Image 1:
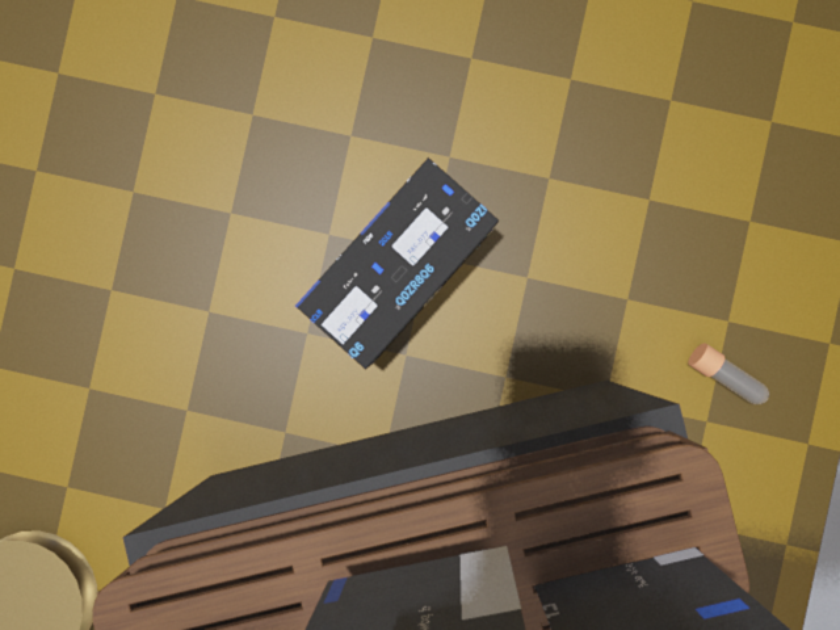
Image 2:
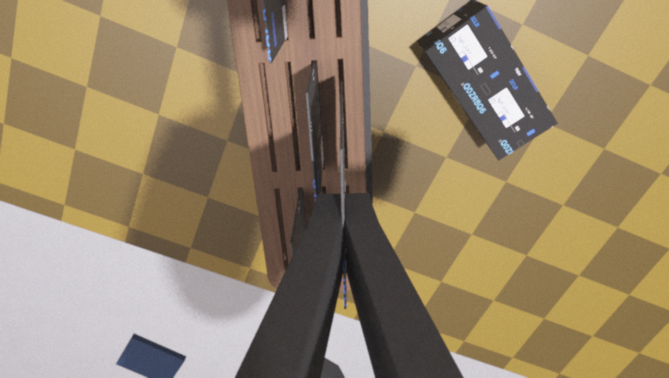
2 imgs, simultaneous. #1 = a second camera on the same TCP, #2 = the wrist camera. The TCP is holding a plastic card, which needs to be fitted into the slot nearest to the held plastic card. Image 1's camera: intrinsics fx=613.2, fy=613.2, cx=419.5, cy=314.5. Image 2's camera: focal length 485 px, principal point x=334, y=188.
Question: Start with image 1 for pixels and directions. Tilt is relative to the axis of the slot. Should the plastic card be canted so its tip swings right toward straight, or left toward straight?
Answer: Left
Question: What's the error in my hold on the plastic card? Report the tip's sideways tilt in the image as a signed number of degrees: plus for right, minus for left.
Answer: 2.1°
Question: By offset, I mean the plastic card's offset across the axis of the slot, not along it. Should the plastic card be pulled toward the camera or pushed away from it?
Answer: pushed
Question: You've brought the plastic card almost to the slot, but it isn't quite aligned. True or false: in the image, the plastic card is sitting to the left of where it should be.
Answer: False
